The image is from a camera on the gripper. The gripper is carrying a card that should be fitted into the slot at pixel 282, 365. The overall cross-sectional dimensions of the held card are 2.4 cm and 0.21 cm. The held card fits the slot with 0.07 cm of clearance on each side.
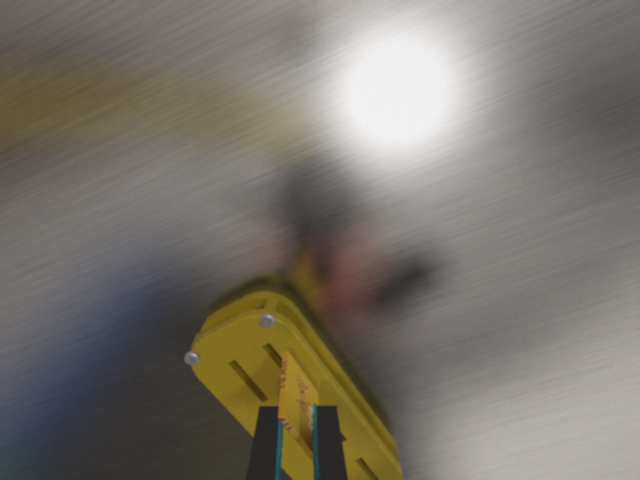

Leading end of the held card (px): (300,372)
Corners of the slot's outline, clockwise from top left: (261,346), (269,342), (302,384), (295,387)
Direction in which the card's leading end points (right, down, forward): [-0.04, -0.38, 0.93]
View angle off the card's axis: 40 deg
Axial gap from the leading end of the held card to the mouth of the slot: 8.9 mm
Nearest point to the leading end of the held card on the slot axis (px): (280,381)
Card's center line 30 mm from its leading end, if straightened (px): (296,439)
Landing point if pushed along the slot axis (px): (302,357)

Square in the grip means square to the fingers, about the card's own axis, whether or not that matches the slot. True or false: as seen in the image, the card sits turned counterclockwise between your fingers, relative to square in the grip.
True

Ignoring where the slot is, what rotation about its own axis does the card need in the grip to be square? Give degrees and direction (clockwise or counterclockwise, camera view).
30° clockwise

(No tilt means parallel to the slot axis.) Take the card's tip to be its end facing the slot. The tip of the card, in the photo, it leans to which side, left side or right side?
left

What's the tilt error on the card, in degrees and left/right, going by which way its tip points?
2° left

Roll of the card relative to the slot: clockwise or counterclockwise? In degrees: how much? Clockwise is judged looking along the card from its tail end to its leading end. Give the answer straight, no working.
Clockwise, 2 deg

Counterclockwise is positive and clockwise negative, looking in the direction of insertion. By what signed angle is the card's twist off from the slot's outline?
-2°

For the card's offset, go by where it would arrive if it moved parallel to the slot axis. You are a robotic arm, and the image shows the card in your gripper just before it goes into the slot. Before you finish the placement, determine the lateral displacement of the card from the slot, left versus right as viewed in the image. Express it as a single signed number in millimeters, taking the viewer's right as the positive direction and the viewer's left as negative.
+7.5 mm

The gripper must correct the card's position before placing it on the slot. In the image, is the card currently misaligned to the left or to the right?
To the right

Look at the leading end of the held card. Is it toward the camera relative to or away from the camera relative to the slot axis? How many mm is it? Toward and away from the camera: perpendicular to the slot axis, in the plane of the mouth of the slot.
Toward, 5.4 mm

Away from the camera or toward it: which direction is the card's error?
Toward the camera.
